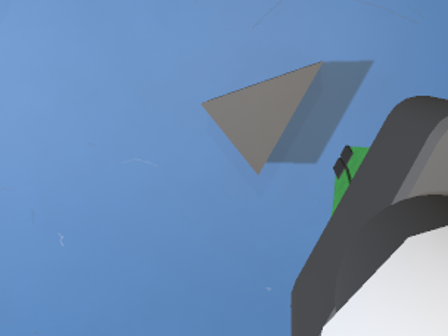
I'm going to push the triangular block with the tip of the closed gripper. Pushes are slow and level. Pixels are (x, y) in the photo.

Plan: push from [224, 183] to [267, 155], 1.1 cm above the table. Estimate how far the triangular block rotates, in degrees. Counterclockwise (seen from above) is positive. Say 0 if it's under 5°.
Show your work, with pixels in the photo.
In the photo, it goes mostly right.
The center of mass is at [262, 110].
The push's line passes below the center of mass.
Pushing right, below the center of mass, turns it counterclockwise.
Answer: 26
